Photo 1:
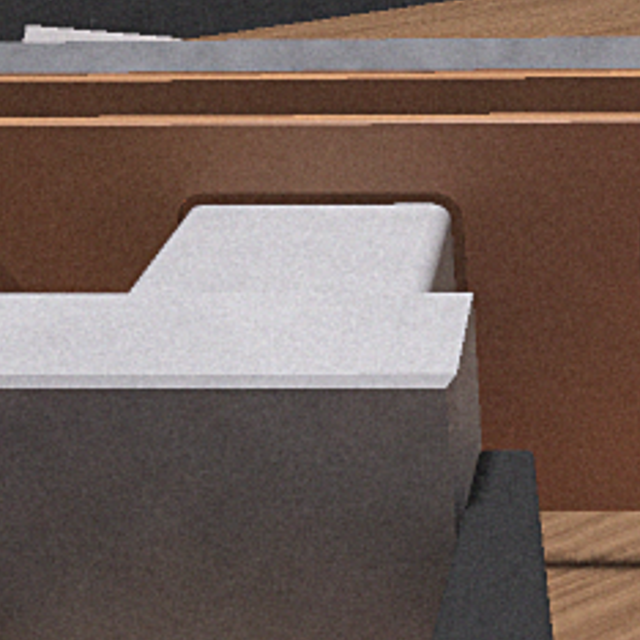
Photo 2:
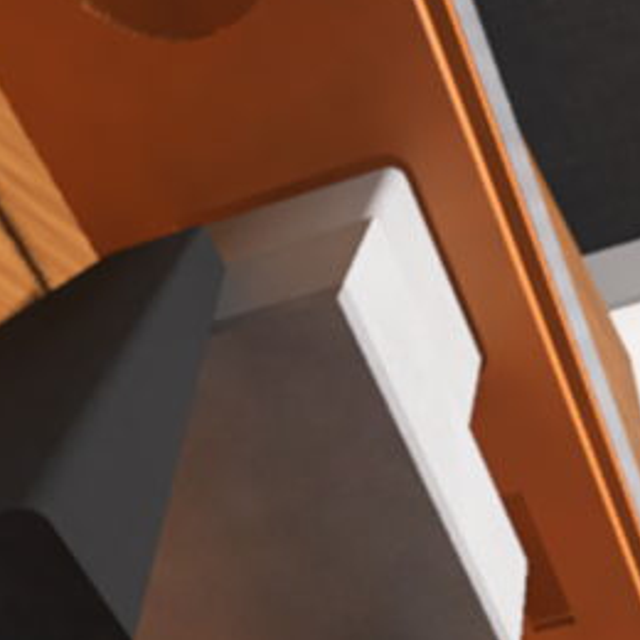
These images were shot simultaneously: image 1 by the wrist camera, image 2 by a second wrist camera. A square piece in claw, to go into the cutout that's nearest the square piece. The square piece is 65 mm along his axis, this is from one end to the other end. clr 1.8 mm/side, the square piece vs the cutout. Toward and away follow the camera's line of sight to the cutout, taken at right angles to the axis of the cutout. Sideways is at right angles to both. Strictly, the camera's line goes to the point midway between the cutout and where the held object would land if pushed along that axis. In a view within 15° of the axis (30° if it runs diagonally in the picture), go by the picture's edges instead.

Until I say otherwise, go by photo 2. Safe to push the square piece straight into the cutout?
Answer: Yes. It's lined up and straight, so slide it straight in.
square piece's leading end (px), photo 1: (331, 324)
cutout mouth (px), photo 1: (332, 323)
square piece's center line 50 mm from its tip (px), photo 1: (252, 518)
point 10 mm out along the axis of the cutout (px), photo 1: (320, 354)
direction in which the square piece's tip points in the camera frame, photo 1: [0.02, -0.52, 0.86]
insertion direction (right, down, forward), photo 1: [0.02, -0.51, 0.86]
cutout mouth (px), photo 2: (335, 299)
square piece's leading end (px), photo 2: (337, 302)
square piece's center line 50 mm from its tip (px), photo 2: (259, 475)
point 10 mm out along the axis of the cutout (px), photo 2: (323, 326)
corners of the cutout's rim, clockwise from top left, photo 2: (164, 223), (403, 146), (494, 370), (276, 431)
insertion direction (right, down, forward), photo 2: [0.02, -0.51, 0.86]
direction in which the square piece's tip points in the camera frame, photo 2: [0.03, -0.51, 0.86]
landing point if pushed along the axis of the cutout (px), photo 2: (338, 299)
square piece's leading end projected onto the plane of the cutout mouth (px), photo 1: (333, 320)
